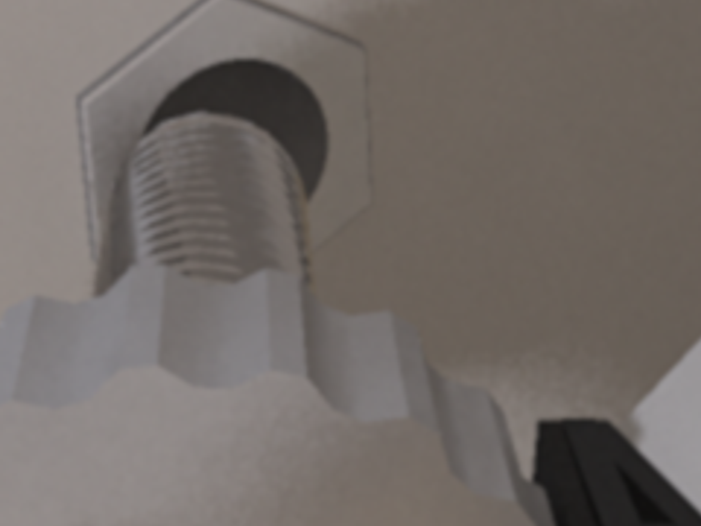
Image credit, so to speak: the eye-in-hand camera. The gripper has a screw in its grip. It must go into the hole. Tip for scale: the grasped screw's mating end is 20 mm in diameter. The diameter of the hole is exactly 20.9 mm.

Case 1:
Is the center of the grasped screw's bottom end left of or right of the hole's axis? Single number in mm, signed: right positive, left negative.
-4.1
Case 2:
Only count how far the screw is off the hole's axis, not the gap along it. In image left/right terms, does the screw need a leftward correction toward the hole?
No
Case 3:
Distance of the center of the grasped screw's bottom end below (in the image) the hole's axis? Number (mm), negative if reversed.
+3.2
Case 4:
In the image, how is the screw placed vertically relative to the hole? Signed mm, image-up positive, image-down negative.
-3.2 mm
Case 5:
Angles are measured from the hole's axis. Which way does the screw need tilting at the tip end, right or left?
Left
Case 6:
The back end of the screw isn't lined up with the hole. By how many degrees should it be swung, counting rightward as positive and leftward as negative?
+20°
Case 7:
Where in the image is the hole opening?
(234, 156)
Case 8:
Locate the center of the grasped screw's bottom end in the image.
(208, 203)
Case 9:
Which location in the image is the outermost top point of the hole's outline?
(232, 59)
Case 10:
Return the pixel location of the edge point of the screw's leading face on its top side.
(206, 117)
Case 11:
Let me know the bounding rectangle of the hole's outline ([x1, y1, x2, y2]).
[136, 58, 328, 250]
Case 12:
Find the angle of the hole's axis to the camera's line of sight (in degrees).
29
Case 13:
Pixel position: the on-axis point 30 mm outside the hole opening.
(353, 271)
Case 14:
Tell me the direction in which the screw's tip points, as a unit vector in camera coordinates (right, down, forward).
[-0.06, -0.28, 0.96]
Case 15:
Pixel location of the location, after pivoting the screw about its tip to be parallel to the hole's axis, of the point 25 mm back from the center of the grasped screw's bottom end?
(303, 304)
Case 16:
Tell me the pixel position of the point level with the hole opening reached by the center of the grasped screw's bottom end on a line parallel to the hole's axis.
(196, 191)
